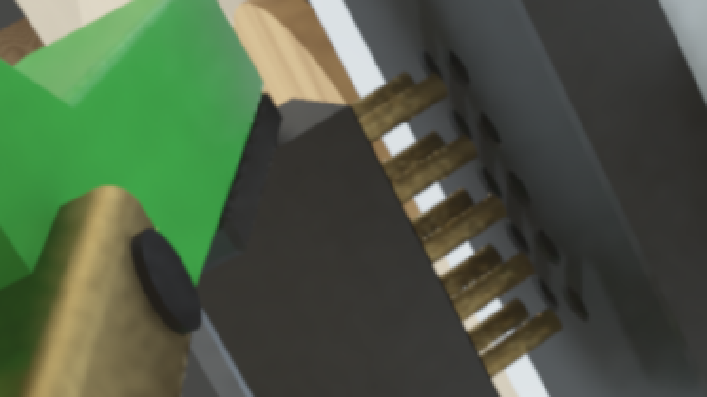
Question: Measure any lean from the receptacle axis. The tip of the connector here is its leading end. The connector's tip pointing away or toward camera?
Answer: away
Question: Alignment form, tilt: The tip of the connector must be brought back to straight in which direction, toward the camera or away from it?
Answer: The tip must be brought back 2.0° toward the camera.
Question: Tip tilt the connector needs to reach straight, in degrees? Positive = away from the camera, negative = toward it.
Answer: -2.0°
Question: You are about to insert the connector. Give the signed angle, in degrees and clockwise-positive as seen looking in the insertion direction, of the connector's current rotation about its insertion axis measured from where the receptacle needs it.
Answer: +2.4°
